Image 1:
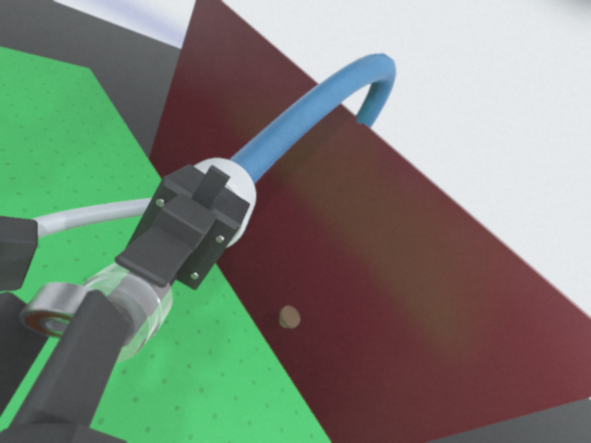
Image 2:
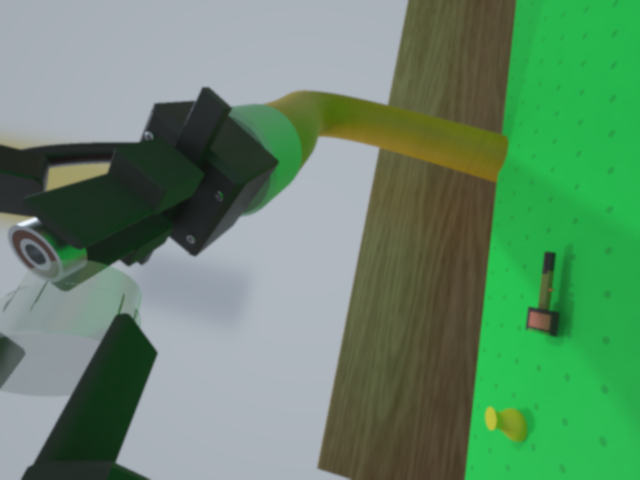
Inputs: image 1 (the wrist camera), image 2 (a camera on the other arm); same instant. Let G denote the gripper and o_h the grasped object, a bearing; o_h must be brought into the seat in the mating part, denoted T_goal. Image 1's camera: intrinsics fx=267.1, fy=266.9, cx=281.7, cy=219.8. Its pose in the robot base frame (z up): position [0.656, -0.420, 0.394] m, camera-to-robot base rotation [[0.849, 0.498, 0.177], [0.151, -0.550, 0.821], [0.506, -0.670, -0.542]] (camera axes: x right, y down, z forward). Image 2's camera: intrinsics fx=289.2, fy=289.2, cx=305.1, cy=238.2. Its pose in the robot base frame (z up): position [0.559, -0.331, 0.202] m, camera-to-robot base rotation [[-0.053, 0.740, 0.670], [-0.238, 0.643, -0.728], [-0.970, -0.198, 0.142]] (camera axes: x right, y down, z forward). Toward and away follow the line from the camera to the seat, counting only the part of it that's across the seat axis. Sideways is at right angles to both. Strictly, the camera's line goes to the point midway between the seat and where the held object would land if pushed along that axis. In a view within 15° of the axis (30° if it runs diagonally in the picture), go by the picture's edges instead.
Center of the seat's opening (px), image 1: (104, 326)
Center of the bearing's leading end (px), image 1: (77, 300)
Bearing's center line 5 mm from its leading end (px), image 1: (68, 315)
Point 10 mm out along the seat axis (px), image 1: (87, 343)
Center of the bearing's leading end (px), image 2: (35, 255)
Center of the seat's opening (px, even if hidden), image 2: (85, 294)
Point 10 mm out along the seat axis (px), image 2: (95, 271)
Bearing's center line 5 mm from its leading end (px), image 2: (51, 247)
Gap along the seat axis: 11.7 mm
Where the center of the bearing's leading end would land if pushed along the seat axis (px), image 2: (17, 283)
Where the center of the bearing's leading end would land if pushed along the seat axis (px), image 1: (98, 284)
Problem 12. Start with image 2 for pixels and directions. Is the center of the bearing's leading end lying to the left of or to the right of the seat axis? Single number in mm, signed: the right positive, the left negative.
-16.5
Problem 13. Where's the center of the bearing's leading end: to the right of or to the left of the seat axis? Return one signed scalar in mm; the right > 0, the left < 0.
-16.5
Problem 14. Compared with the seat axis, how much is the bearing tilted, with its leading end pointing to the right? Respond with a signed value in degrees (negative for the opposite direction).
-31
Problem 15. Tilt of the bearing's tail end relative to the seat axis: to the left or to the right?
Right
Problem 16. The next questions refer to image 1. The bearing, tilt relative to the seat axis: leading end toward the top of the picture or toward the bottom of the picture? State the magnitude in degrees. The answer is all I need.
21° up
